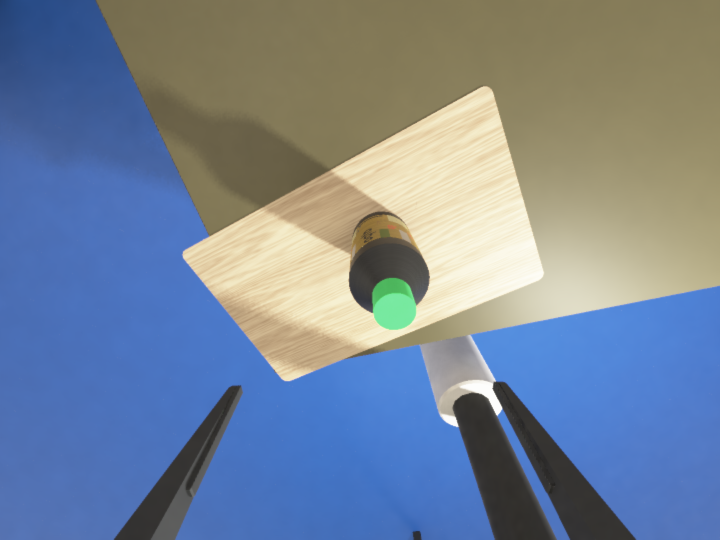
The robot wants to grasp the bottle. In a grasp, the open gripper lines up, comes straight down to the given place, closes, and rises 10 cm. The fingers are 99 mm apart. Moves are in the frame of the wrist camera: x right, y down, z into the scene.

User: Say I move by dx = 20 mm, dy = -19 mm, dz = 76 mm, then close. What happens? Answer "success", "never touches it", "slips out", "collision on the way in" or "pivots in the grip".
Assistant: success

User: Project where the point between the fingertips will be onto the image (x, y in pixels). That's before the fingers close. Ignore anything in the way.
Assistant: [394, 312]

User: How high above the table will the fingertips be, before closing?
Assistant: 145 mm
